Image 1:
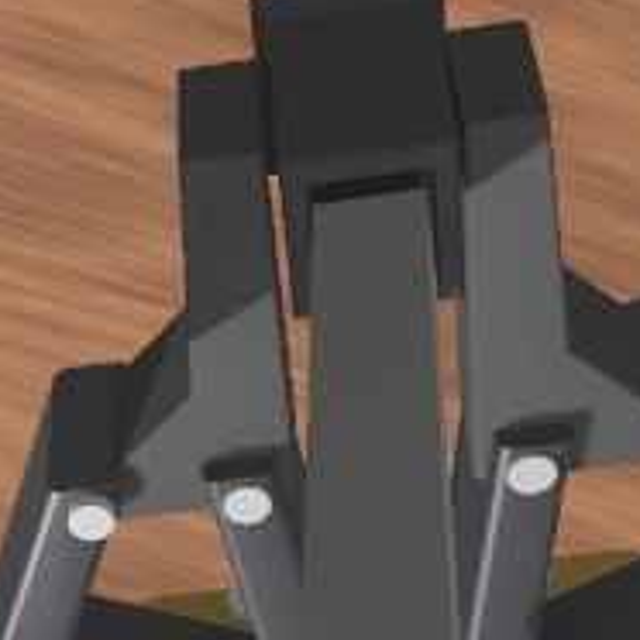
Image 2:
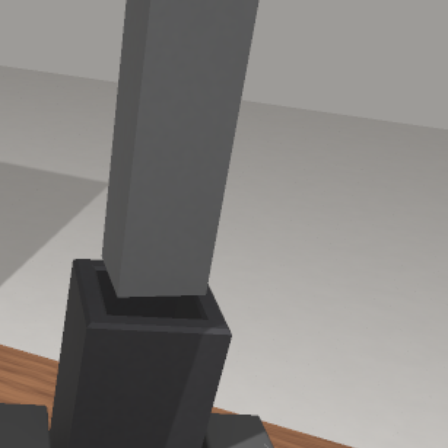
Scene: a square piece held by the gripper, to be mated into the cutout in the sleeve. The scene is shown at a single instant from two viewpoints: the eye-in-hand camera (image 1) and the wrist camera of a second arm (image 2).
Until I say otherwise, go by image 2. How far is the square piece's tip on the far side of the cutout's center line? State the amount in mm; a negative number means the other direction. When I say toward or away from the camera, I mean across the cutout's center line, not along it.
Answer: 0.0
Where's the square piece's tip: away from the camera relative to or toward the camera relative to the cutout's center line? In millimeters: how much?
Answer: 0.0 mm
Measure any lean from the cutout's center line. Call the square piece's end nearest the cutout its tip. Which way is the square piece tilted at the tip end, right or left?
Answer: Right
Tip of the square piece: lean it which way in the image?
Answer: Left
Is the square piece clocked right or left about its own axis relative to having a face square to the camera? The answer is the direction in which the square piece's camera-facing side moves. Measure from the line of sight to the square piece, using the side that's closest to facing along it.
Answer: Right
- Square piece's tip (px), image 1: [375, 246]
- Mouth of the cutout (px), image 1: [373, 234]
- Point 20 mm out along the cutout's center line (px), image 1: [392, 373]
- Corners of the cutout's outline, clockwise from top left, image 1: [308, 188], [431, 171], [436, 279], [319, 294]
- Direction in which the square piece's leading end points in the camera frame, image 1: [0.11, -0.66, 0.74]
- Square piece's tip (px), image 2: [151, 274]
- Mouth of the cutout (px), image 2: [147, 291]
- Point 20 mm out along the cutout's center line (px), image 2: [188, 87]
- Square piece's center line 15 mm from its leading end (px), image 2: [172, 123]
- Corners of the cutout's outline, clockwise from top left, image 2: [96, 267], [184, 271], [204, 317], [107, 313]
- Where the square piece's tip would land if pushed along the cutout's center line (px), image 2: [148, 291]
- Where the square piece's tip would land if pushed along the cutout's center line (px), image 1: [374, 234]
